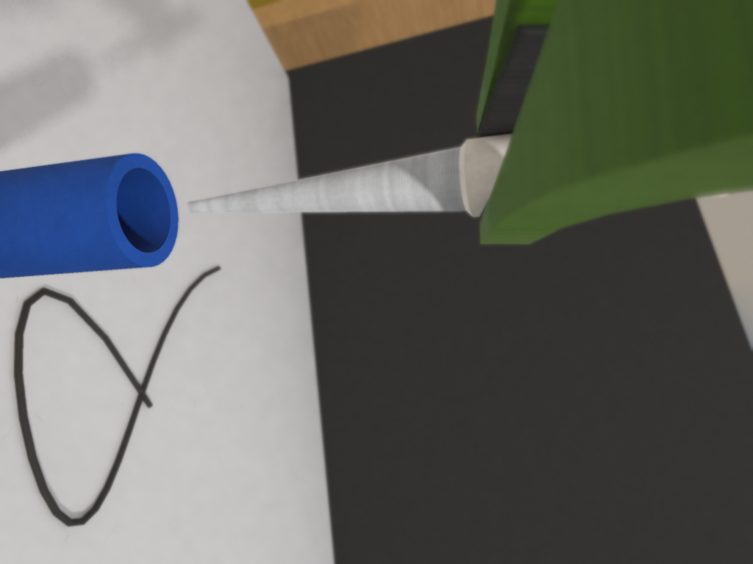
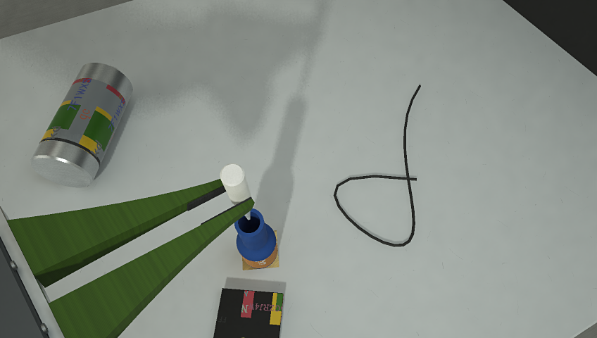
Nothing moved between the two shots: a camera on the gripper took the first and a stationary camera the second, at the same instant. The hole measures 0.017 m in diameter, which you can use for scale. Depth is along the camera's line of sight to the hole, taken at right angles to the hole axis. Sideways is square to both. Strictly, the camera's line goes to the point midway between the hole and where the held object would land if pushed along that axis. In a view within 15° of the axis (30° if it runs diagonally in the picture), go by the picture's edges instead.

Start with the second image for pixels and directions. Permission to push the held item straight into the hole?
Yes. It's lined up and straight, so slide it straight in.
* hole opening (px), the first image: [145, 210]
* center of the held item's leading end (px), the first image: [189, 207]
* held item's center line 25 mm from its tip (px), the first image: [306, 195]
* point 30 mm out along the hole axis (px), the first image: [281, 196]
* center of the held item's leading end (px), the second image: [248, 218]
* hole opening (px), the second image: [249, 222]
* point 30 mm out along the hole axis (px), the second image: [245, 211]
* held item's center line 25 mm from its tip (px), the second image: [245, 209]
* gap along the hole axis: 9.7 mm
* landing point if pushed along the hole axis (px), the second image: [250, 221]
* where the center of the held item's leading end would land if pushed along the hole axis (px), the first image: [147, 211]
